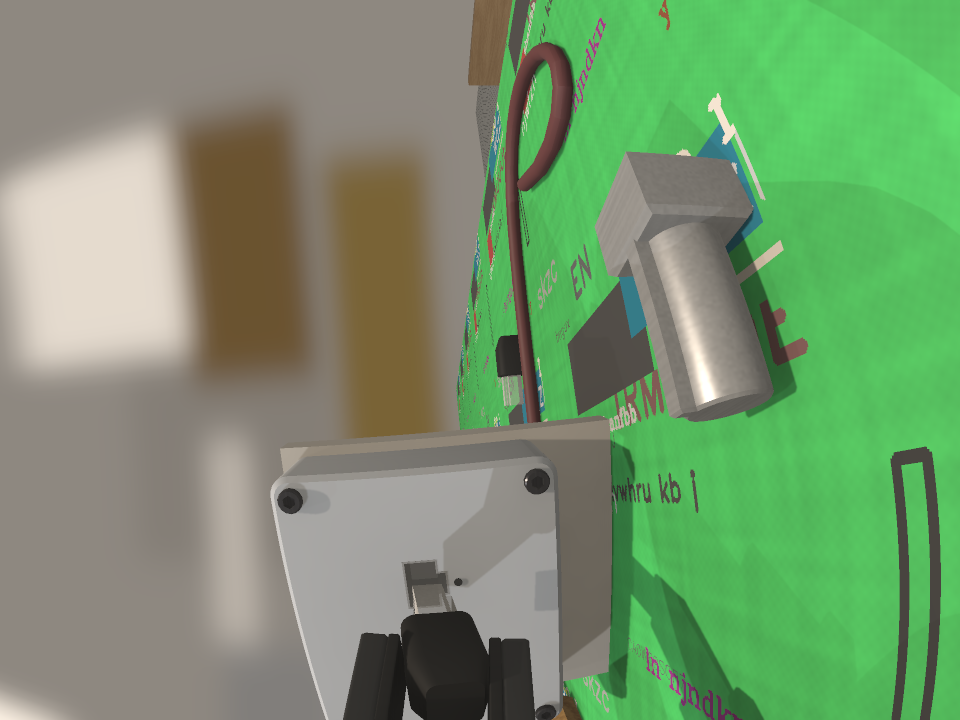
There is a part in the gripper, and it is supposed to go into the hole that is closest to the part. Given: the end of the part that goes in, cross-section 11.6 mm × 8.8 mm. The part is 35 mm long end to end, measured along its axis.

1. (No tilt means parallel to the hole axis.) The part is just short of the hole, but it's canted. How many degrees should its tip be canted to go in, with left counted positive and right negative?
-7°
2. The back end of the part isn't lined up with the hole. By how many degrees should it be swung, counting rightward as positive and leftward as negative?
-7°
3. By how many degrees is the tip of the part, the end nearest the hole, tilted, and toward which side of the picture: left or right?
7° to the left
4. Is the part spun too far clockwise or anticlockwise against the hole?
clockwise
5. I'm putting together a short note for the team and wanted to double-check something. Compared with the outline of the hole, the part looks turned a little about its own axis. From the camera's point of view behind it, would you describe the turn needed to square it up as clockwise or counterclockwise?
Counterclockwise
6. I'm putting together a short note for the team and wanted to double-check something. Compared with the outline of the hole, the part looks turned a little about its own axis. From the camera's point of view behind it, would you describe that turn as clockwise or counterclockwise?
Clockwise
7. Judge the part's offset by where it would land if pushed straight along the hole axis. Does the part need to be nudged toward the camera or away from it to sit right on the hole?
Toward it
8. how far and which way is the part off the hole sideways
1.2 mm right
